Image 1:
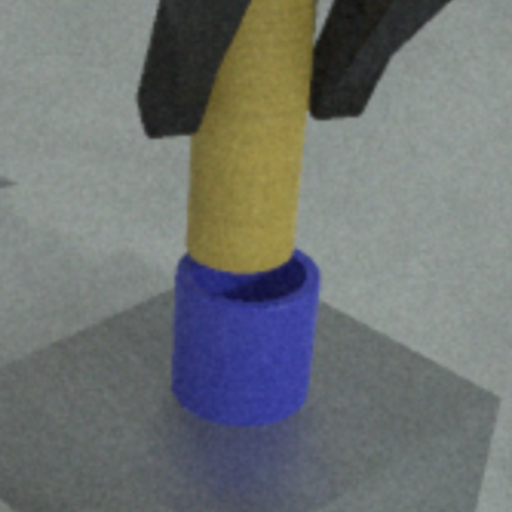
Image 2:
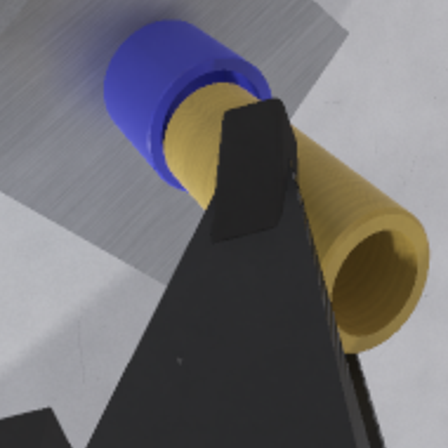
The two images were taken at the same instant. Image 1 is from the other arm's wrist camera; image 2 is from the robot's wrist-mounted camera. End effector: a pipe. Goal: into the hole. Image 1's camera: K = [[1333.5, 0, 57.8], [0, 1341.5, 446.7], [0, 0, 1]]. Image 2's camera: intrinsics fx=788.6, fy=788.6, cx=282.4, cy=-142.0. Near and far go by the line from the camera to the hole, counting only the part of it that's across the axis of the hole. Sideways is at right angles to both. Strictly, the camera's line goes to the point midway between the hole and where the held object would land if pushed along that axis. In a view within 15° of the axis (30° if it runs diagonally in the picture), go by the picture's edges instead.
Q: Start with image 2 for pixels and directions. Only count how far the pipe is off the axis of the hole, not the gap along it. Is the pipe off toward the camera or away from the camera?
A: toward the camera
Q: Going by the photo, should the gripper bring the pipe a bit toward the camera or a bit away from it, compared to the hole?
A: A bit away from the camera, 4 mm.
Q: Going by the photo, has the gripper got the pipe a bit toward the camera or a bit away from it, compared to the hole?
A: A bit toward the camera, 4 mm.
